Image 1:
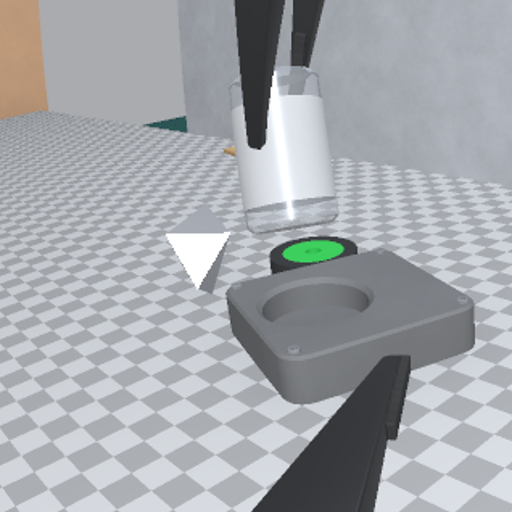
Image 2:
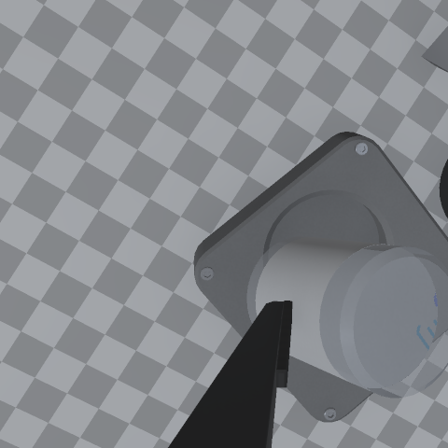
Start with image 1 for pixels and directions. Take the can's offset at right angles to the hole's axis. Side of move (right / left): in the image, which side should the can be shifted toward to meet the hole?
Right

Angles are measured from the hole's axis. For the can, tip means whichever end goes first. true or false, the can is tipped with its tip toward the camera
true

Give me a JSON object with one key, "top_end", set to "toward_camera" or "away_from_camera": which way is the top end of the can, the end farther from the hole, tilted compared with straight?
{"top_end": "away_from_camera"}

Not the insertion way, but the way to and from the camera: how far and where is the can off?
16 mm too close to the camera

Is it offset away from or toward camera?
Toward

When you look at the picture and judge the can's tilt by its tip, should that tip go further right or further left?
The tip should go further left.
